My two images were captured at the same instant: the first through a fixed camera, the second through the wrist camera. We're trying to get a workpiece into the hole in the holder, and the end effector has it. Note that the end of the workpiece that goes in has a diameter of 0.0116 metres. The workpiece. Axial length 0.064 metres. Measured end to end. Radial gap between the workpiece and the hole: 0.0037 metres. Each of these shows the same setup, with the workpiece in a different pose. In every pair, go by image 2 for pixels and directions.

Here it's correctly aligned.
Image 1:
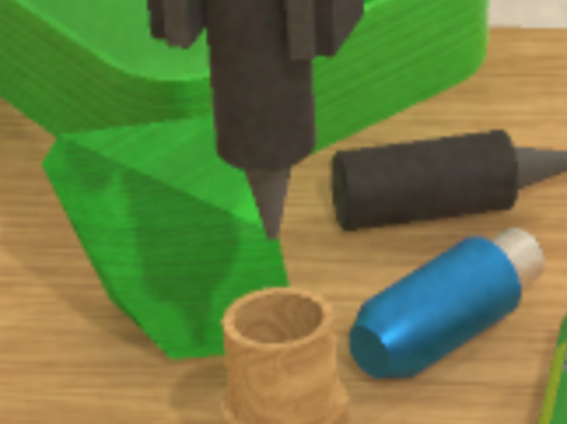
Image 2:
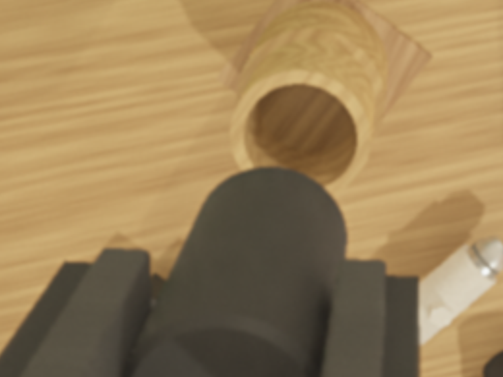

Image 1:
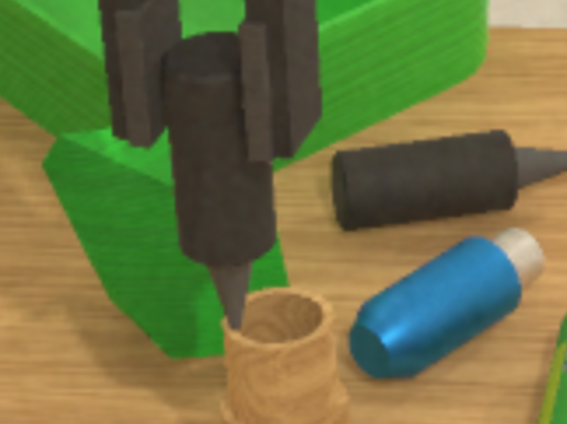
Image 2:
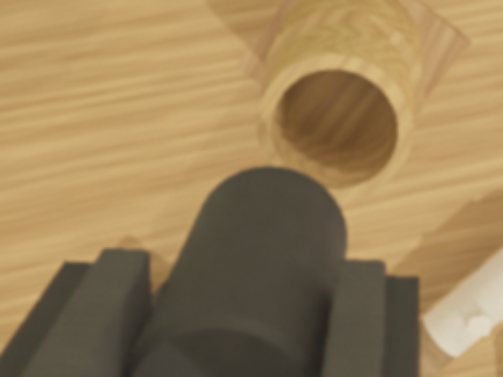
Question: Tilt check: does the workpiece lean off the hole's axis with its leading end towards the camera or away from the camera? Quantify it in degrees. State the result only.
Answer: towards, 0.2°

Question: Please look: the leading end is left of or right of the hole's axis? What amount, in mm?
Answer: left, 4.9 mm

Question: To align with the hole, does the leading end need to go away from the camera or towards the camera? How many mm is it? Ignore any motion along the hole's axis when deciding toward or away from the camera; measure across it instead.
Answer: towards, 8.8 mm
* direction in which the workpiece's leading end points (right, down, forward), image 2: [-0.06, -0.36, 0.93]
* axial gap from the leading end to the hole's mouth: 1.5 mm

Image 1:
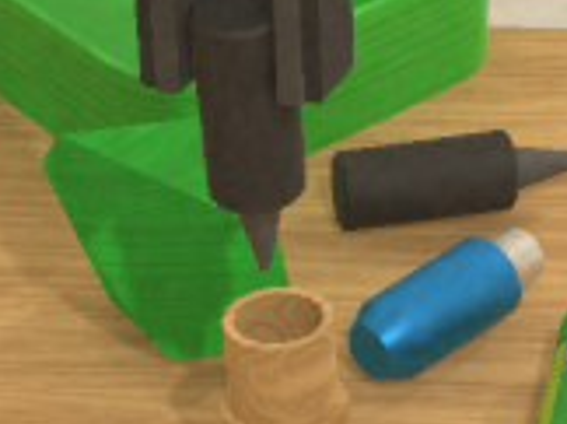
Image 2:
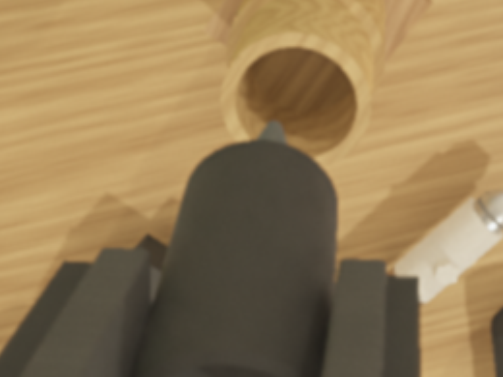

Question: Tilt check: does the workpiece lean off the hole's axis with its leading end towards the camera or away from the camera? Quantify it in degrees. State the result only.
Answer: towards, 5.1°

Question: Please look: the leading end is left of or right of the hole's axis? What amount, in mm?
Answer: left, 2.5 mm

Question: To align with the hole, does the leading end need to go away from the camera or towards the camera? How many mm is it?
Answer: away, 0.1 mm
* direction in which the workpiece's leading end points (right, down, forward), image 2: [-0.09, -0.52, 0.85]
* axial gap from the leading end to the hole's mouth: 11.4 mm
